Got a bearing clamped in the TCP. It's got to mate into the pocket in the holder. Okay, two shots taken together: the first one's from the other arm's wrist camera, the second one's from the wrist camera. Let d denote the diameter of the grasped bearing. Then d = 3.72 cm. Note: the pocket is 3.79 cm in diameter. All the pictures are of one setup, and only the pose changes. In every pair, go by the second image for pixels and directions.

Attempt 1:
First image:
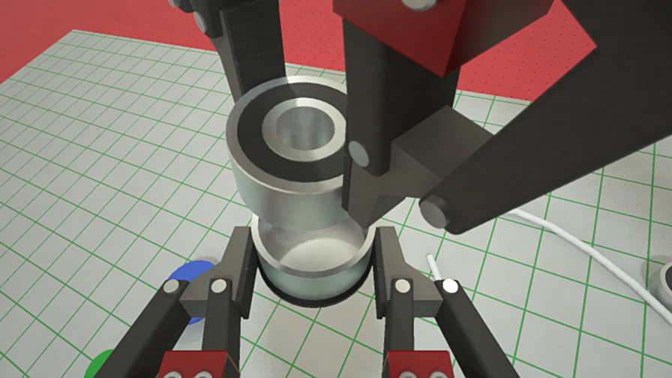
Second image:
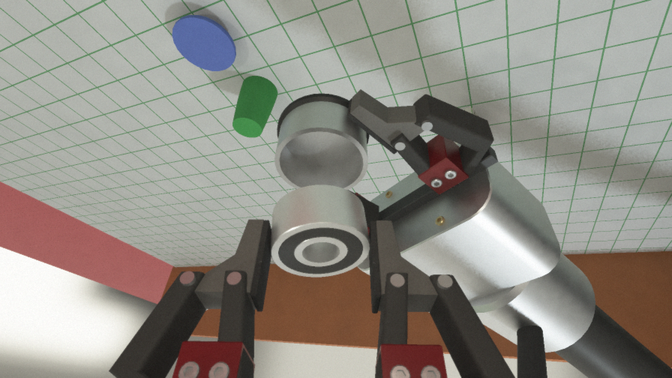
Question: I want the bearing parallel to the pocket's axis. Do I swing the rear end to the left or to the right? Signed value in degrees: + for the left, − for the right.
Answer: +6

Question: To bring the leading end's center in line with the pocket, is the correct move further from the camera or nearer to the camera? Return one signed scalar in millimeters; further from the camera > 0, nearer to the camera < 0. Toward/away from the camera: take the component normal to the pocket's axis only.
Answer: -2

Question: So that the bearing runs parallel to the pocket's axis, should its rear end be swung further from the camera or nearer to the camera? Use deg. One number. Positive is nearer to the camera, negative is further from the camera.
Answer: -1

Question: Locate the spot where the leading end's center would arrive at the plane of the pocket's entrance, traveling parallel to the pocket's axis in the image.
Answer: (321, 168)

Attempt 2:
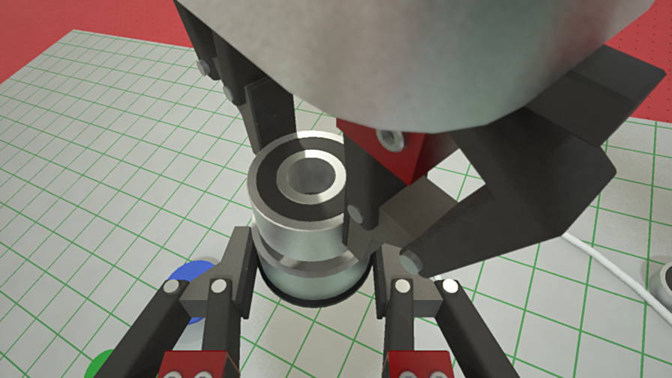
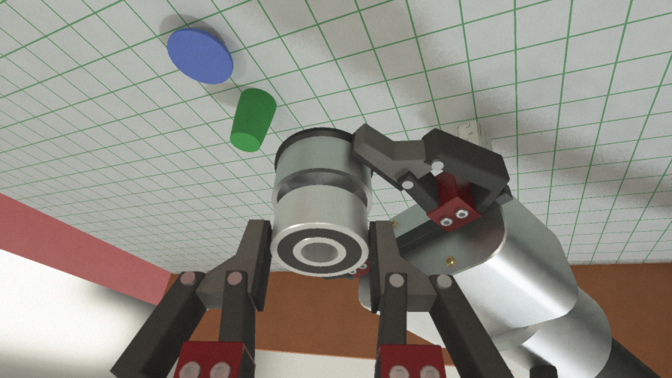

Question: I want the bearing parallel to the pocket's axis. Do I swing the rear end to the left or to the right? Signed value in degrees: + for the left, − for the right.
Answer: 0

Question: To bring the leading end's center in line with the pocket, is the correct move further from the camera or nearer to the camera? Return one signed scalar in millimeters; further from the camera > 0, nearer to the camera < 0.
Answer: 0

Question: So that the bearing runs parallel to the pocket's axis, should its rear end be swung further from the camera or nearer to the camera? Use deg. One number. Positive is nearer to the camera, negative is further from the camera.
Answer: 0

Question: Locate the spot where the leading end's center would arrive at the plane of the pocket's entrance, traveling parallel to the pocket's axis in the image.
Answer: (322, 203)

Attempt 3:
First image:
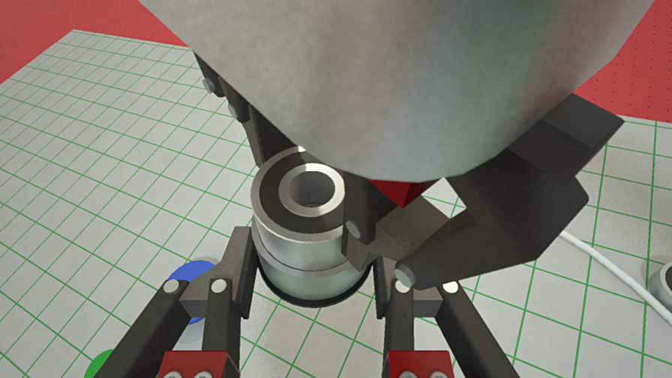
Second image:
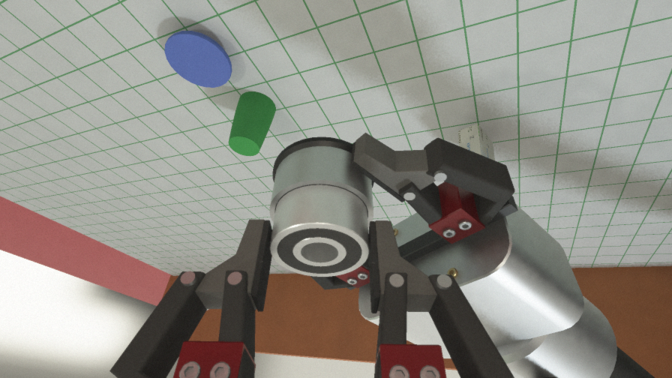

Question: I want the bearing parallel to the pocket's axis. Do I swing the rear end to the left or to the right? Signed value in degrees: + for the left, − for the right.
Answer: 0

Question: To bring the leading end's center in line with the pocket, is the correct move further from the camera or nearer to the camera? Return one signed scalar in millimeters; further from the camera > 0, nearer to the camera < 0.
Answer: 0

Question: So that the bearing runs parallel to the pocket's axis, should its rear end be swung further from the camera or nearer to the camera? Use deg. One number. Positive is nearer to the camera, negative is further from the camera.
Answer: 0

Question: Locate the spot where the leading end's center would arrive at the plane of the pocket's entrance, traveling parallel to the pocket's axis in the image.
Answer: (321, 215)
